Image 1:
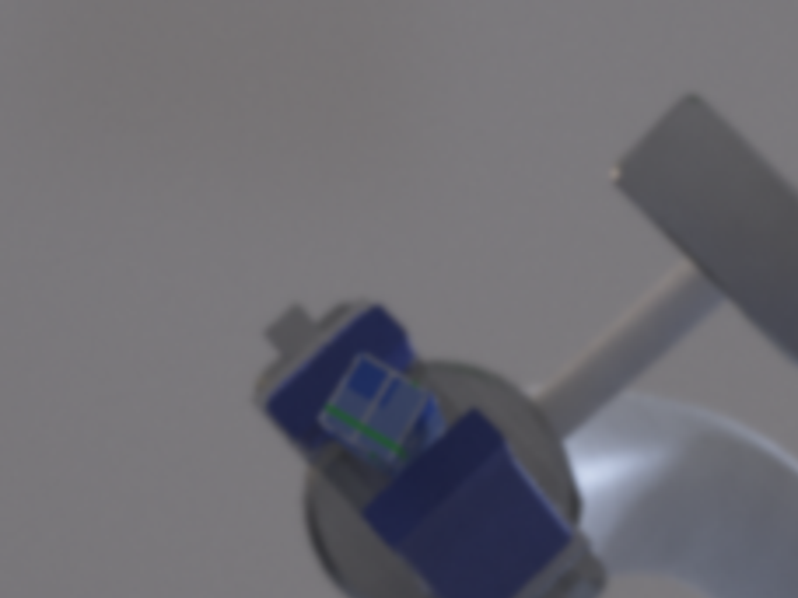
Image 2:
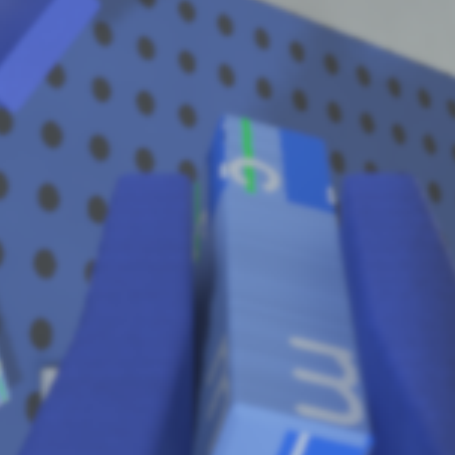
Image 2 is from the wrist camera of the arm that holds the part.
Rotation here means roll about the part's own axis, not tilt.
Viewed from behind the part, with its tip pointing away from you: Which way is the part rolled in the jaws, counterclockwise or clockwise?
clockwise
